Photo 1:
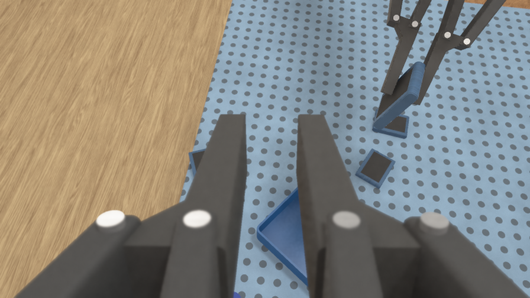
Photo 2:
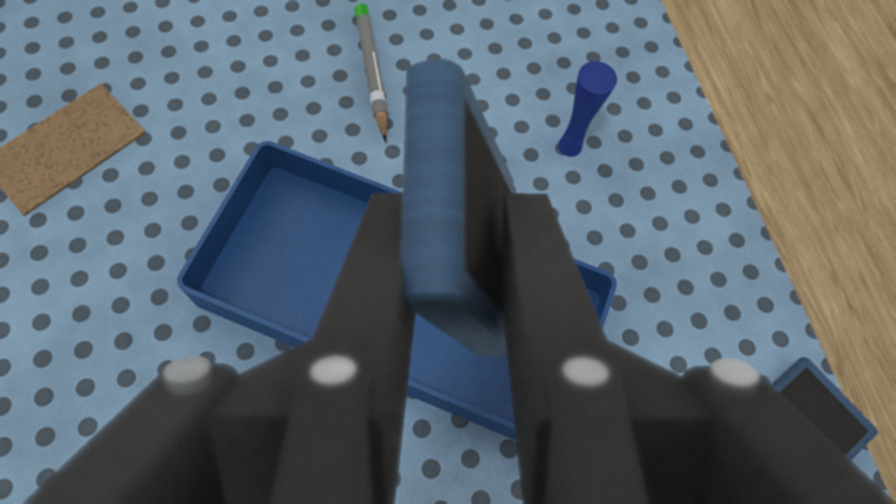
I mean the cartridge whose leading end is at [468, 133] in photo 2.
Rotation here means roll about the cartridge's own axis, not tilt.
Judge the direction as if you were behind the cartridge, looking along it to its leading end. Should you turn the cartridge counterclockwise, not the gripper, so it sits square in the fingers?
no
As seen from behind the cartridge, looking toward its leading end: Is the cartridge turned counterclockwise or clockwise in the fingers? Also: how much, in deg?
15° counterclockwise
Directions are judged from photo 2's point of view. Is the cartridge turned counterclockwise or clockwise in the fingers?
counterclockwise
